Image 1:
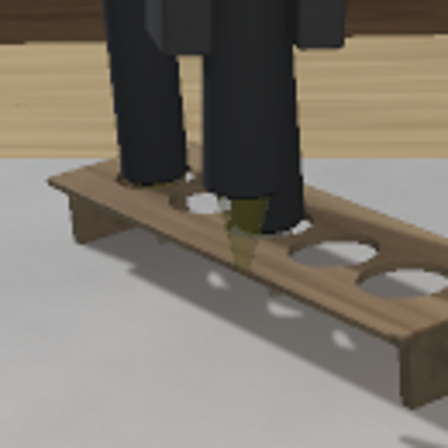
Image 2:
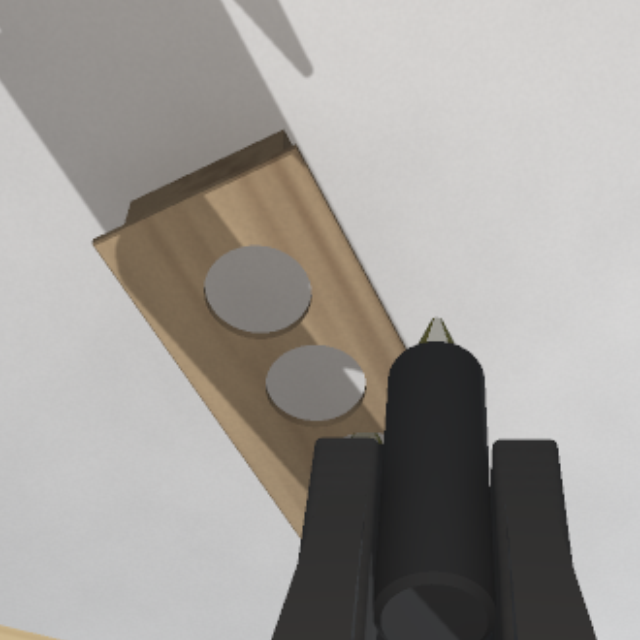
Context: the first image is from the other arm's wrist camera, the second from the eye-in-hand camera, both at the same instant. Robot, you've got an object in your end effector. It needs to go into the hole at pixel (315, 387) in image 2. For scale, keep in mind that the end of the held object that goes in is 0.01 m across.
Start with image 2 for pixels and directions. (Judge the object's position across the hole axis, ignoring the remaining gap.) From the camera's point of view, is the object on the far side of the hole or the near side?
The near side

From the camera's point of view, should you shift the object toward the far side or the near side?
The far side

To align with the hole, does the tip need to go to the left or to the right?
left

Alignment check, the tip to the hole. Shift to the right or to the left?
left

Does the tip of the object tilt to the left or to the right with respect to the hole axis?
right

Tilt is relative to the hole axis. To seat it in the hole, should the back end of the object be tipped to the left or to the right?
right
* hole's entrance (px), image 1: [333, 249]
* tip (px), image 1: [242, 271]
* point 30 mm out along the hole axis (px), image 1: [323, 95]
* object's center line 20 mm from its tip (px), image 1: [243, 163]
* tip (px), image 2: [436, 322]
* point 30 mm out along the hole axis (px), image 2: [315, 503]
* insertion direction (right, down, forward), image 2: [-0.05, -0.63, 0.77]
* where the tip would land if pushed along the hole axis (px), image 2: [434, 307]
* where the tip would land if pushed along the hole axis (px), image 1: [244, 295]

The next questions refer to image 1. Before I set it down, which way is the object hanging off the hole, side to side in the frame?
Left

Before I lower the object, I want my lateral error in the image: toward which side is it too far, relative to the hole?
The left.

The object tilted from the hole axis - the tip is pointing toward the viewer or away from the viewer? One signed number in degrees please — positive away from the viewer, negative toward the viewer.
-1
